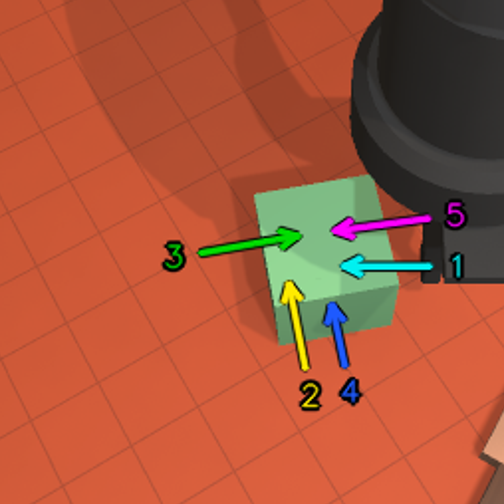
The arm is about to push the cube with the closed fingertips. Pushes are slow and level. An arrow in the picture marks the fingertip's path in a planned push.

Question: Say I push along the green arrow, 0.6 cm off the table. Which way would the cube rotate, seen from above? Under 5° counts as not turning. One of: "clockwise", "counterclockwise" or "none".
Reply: clockwise
